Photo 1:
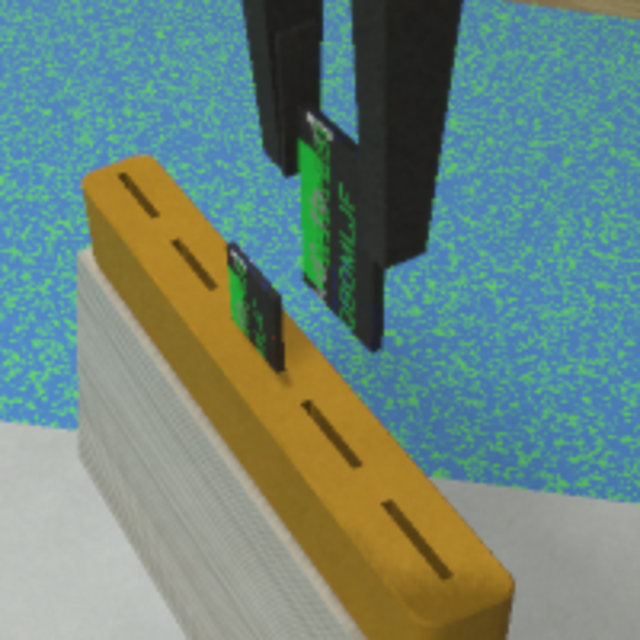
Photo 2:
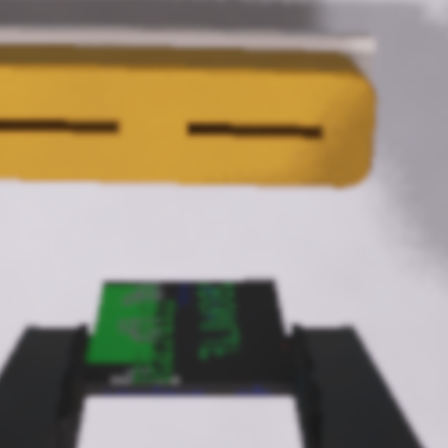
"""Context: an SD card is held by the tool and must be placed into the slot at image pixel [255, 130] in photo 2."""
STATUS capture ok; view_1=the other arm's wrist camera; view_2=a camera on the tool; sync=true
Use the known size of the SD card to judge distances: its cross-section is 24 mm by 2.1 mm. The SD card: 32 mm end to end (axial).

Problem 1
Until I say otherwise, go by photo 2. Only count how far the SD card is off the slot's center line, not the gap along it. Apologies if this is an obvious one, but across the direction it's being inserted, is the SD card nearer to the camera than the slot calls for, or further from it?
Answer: further
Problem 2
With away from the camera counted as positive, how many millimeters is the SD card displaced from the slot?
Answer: 8.7 mm
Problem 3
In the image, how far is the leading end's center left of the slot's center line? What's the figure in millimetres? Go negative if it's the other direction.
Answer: 12.8
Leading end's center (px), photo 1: (341, 315)
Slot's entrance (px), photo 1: (416, 538)
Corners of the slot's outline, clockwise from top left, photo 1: (380, 503), (391, 499), (454, 576), (442, 581)
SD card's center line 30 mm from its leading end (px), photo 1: (341, 148)
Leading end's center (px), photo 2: (189, 285)
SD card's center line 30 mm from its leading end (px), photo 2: (190, 382)
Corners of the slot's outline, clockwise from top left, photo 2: (186, 121), (324, 125), (323, 139), (186, 135)
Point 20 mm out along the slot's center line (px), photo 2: (262, 159)
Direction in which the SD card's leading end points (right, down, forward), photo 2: [0.00, -0.29, 0.96]
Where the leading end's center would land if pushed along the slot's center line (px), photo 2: (189, 185)
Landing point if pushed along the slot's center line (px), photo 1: (341, 521)
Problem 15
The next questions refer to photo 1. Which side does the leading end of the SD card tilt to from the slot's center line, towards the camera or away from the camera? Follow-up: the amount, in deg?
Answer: 0 degrees
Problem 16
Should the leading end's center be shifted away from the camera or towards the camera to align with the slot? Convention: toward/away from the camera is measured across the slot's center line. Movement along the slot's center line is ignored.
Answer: Towards
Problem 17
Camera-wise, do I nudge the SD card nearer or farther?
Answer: nearer
